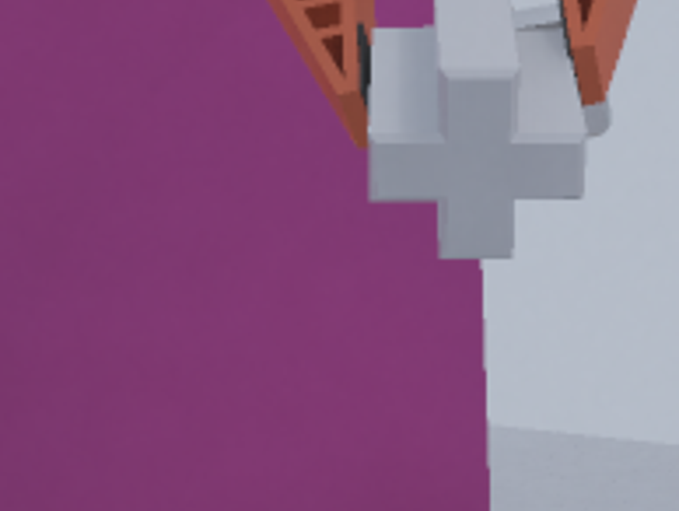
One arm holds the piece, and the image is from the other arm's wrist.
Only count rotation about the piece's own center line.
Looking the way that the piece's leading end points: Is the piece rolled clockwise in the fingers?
no
